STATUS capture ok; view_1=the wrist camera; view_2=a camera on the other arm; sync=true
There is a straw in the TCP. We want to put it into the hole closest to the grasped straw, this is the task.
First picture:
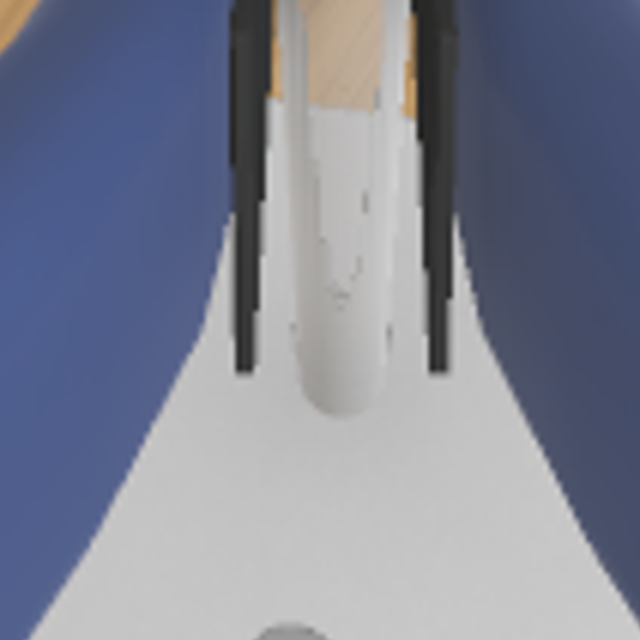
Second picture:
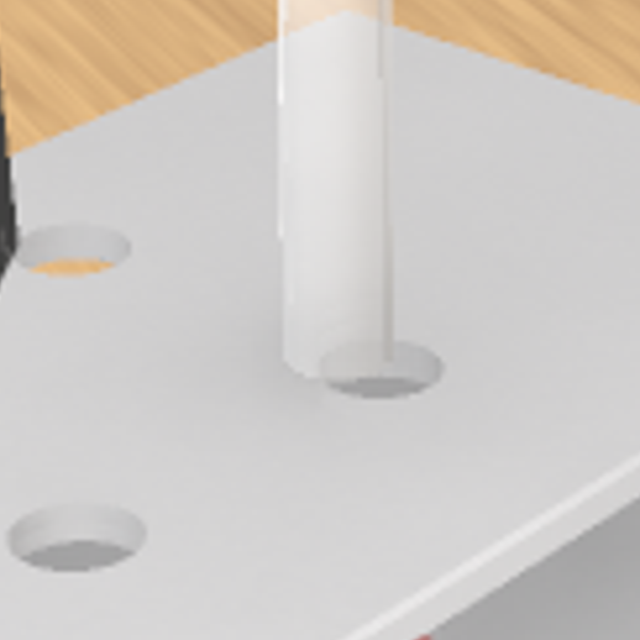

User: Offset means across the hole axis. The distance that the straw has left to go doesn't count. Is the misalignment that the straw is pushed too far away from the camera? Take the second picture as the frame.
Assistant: Yes

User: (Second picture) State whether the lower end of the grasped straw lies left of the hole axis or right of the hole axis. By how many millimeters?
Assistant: 2 mm left

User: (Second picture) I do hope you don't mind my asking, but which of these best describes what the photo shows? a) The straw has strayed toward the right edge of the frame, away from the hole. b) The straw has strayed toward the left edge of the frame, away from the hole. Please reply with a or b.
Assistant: b
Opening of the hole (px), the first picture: (340, 338)
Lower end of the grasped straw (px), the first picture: (341, 375)
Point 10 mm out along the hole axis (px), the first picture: (340, 302)
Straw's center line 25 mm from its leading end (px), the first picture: (342, 282)
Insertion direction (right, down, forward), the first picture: [0.05, 0.35, 0.94]
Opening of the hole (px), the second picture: (380, 368)
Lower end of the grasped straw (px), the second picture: (338, 355)
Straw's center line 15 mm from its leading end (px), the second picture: (335, 108)
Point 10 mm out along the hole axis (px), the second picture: (379, 205)
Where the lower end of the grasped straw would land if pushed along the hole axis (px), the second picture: (338, 357)
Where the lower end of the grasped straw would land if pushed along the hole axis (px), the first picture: (341, 376)

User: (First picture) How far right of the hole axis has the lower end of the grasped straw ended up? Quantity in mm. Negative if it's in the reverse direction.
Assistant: 0
